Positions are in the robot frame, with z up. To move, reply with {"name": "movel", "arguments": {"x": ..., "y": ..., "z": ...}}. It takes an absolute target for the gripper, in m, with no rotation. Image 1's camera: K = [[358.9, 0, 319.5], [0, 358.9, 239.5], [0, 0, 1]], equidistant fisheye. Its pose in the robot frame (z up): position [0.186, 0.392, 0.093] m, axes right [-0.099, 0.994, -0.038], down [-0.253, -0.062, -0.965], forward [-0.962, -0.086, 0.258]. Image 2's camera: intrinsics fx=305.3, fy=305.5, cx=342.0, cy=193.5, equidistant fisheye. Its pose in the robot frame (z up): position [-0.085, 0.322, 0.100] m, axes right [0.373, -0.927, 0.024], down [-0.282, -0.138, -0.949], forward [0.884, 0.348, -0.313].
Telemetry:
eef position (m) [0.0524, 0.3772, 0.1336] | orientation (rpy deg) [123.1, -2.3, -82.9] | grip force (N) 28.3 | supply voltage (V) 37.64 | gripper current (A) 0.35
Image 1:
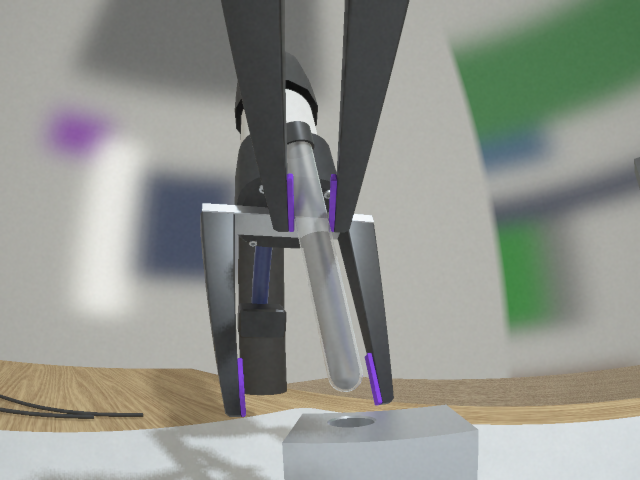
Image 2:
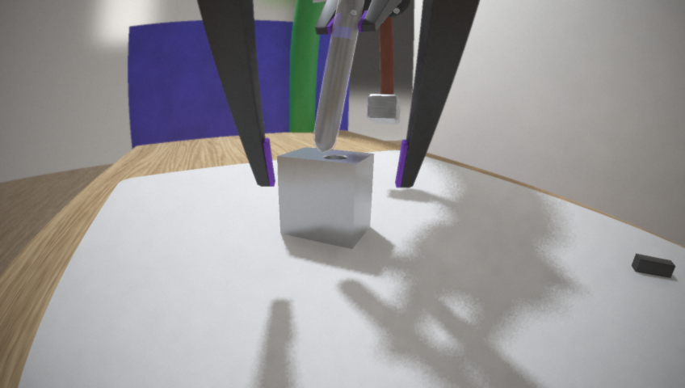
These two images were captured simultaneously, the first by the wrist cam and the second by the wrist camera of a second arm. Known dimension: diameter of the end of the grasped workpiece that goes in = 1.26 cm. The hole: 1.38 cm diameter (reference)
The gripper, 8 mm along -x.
{"name": "movel", "arguments": {"x": 0.0444, "y": 0.3772, "z": 0.1336}}
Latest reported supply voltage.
37.64 V
